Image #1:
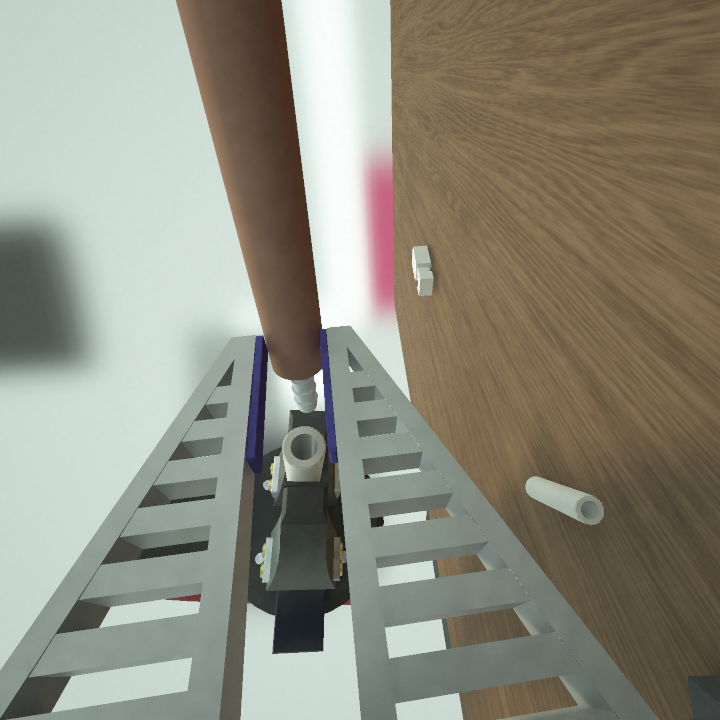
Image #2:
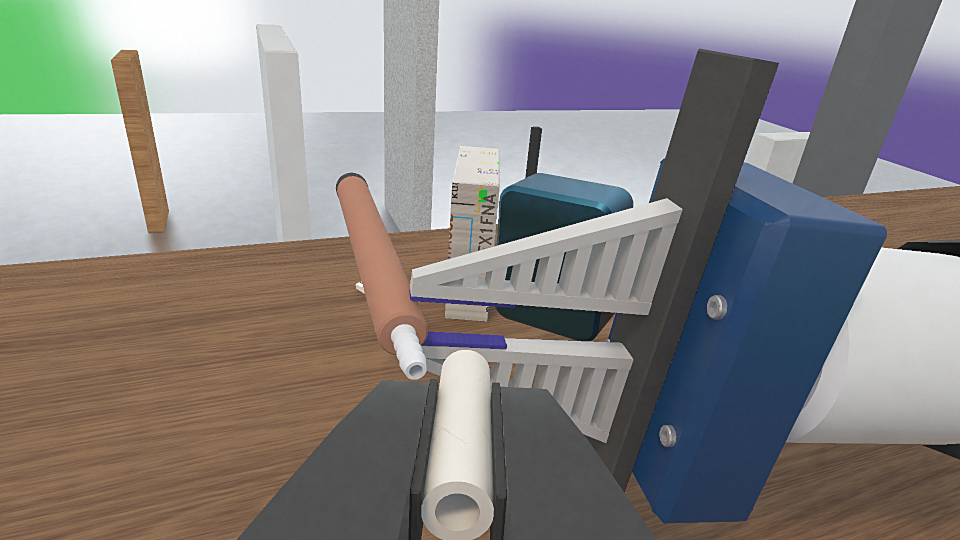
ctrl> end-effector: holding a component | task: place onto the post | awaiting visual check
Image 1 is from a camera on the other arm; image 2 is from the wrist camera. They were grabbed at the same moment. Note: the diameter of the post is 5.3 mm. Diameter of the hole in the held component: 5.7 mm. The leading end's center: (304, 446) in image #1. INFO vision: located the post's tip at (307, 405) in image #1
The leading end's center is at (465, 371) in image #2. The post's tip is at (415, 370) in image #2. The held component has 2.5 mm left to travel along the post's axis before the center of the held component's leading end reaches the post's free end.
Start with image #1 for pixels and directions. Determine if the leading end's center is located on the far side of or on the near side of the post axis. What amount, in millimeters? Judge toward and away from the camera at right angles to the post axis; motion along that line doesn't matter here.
9 mm to the near side
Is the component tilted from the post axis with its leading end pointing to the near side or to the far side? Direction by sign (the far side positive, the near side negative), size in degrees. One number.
-20
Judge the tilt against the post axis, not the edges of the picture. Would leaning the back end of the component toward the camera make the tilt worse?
No
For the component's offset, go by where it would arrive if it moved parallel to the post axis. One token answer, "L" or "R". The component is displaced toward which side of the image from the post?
L
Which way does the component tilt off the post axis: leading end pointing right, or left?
Right
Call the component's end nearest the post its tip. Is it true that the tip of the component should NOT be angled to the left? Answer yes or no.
no
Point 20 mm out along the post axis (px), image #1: (317, 456)
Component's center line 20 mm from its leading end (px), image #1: (303, 469)
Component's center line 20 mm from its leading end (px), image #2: (462, 428)
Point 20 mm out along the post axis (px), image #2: (441, 442)
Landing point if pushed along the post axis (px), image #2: (462, 363)
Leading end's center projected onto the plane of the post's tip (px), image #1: (302, 439)
